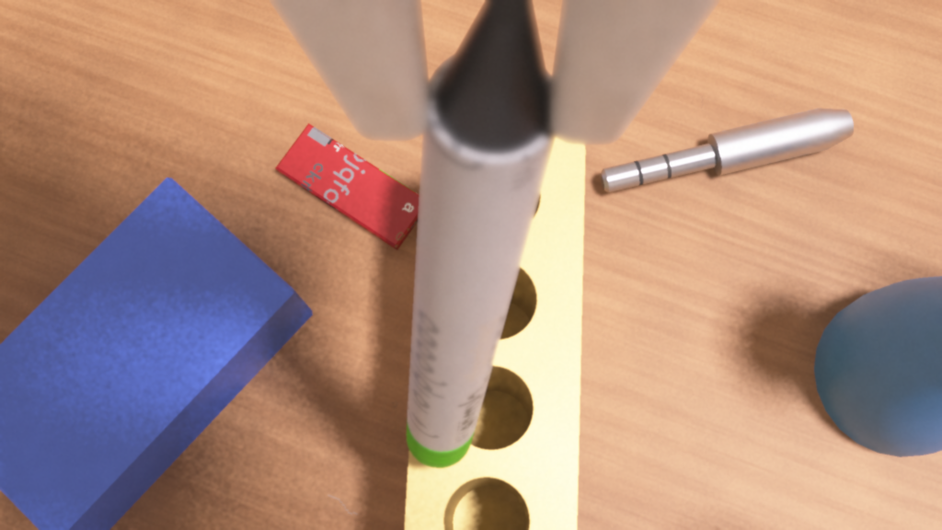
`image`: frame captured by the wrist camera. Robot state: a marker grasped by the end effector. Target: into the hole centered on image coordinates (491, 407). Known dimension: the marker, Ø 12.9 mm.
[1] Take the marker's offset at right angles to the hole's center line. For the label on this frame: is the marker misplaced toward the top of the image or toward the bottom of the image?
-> Bottom
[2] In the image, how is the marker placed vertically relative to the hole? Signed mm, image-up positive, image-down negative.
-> -7.2 mm
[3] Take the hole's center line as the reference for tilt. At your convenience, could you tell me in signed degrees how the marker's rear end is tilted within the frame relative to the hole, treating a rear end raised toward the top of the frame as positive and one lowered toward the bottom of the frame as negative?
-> +10°
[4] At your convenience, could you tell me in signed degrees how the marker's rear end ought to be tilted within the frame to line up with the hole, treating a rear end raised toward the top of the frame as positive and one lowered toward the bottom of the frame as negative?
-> -10°
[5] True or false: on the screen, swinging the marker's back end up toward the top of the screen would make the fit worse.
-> True
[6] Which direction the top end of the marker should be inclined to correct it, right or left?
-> It should be inclined to the left.
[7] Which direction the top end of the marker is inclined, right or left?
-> It is inclined to the right.
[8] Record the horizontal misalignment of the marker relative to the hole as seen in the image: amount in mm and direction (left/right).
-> 10.2 mm left
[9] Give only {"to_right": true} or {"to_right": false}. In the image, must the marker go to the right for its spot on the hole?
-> {"to_right": true}
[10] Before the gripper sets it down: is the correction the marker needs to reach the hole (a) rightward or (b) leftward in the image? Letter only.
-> a
